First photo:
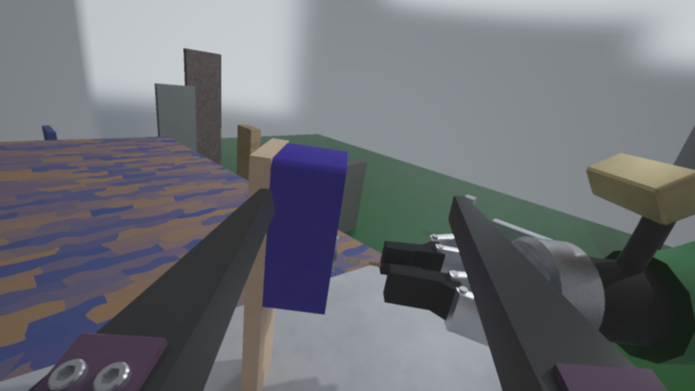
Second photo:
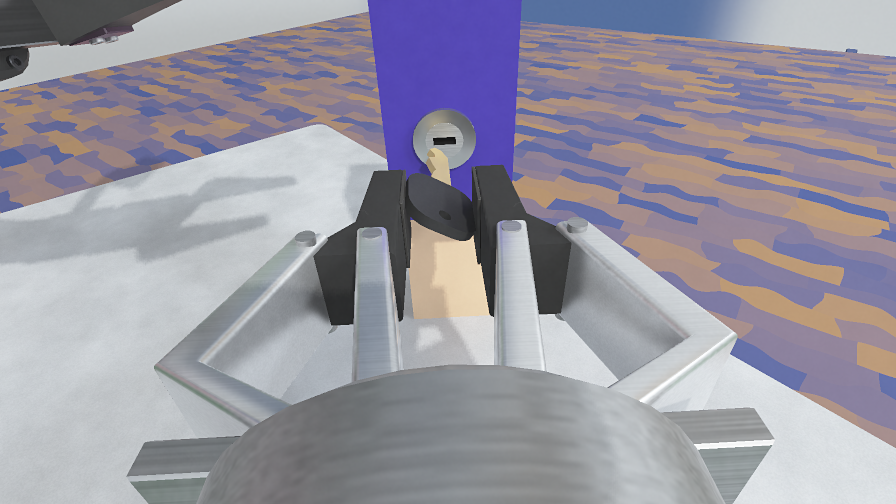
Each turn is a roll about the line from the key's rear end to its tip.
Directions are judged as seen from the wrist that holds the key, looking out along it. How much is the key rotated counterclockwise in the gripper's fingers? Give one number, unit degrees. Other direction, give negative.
-31
